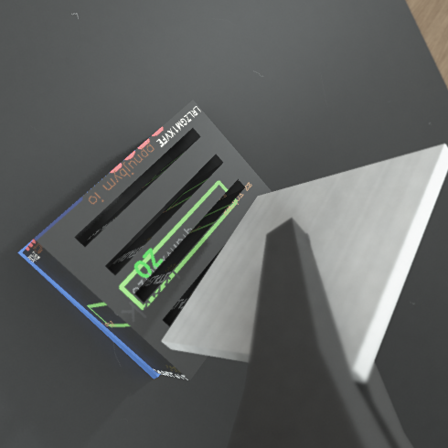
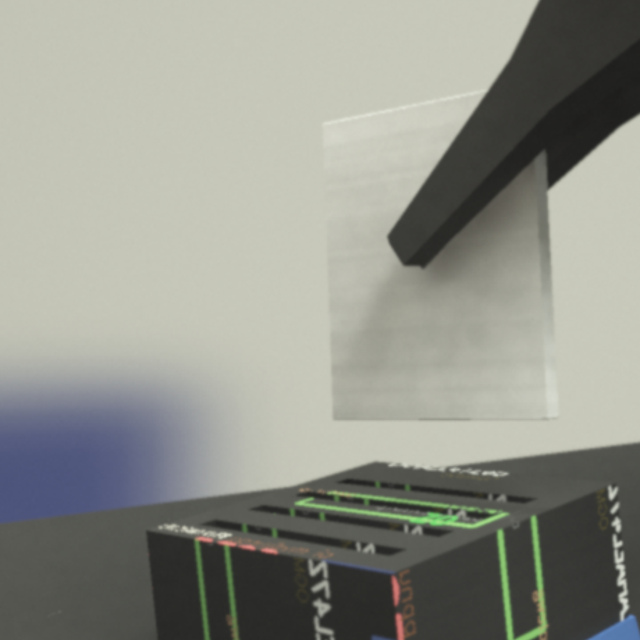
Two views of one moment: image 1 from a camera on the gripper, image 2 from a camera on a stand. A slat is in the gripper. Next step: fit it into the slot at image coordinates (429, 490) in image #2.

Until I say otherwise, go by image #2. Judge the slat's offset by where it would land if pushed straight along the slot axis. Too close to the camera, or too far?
Too close.

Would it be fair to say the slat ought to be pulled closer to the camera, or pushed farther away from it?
pushed

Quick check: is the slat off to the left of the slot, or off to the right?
It's off to the right.

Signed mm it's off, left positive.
-3.2 mm

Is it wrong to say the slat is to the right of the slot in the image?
No

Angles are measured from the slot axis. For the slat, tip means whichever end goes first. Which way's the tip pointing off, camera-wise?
Toward the camera.

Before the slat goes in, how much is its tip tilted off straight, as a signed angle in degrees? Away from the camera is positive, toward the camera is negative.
-6.1°

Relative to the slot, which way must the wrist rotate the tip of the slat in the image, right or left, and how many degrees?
Right, 3.3 degrees
